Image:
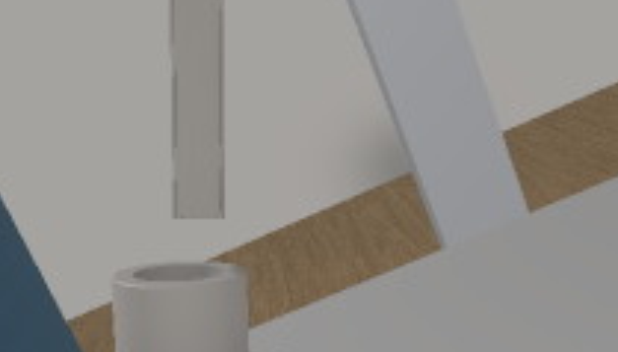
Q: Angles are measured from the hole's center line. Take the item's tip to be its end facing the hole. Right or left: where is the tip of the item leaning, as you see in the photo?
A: left

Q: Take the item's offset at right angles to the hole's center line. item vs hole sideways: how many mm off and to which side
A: 4 mm, right

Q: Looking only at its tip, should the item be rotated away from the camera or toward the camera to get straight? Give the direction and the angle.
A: Away from the camera, 9°

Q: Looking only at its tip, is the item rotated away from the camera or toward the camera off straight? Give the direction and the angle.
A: Toward the camera, 9°
